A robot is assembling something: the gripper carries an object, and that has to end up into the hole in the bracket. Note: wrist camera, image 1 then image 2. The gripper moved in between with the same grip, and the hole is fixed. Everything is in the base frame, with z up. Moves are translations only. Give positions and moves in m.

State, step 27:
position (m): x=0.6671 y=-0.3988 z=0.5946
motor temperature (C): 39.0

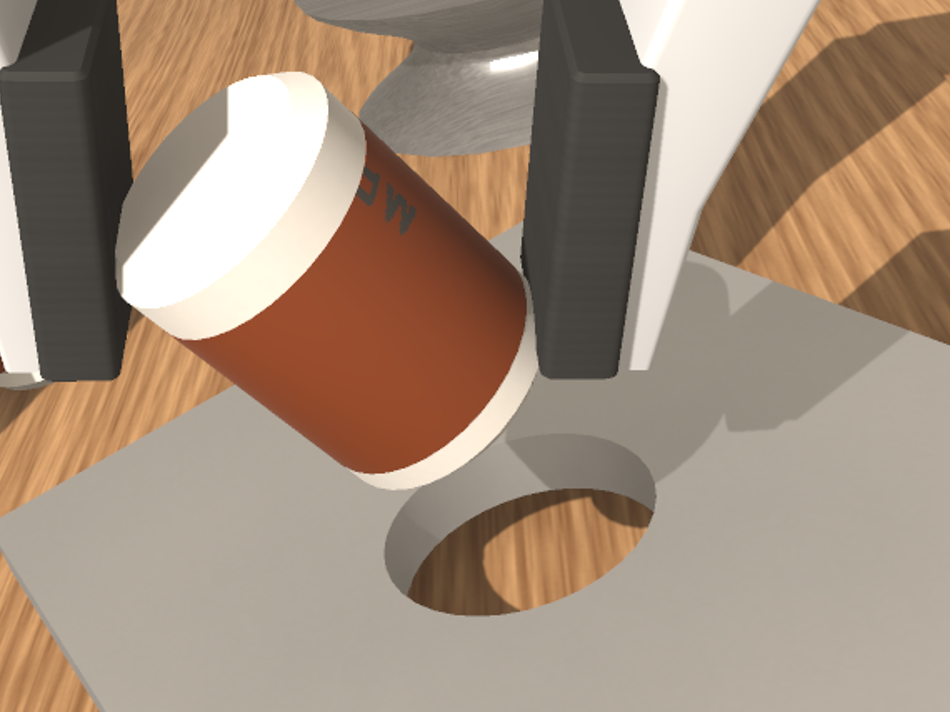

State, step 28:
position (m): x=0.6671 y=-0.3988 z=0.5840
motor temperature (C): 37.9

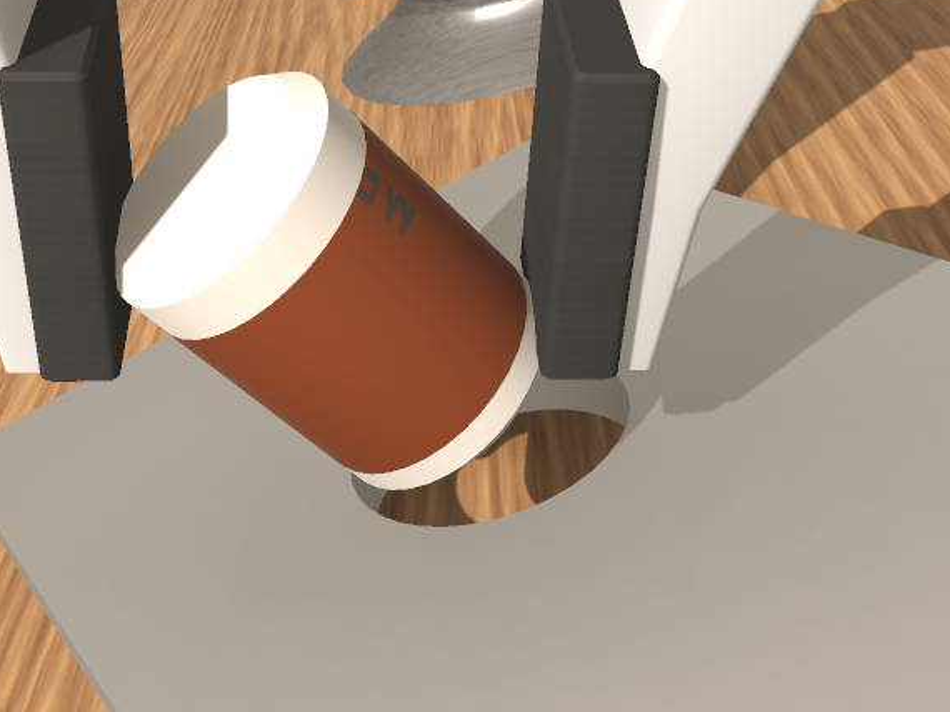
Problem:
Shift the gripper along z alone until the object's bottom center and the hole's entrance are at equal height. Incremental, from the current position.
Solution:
x=0.0000 y=0.0000 z=-0.0120

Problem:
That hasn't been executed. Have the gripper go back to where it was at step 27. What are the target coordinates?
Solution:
x=0.6671 y=-0.3988 z=0.5946
